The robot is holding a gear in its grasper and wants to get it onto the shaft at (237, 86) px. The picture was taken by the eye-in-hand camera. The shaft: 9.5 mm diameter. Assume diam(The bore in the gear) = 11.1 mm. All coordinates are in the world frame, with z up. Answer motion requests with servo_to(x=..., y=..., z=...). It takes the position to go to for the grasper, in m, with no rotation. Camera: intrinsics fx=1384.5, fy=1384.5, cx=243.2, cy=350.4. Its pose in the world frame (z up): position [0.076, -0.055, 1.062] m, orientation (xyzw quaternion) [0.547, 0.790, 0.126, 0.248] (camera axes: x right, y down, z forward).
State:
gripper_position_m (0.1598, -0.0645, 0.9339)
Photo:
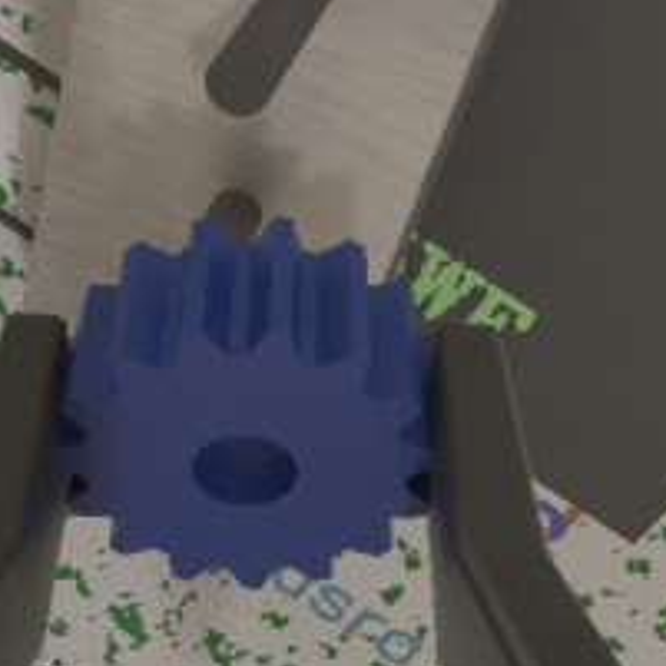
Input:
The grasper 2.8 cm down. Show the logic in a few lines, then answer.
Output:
Now at (0.1598, -0.0645, 0.9339)
Move by (0.0000, 0.0000, -0.0280)
x: 0.1598 + 0.0000 = 0.1598
y: -0.0645 + 0.0000 = -0.0645
z: 0.9339 - 0.0280 = 0.9059
Answer: servo_to(x=0.1598, y=-0.0645, z=0.9059)
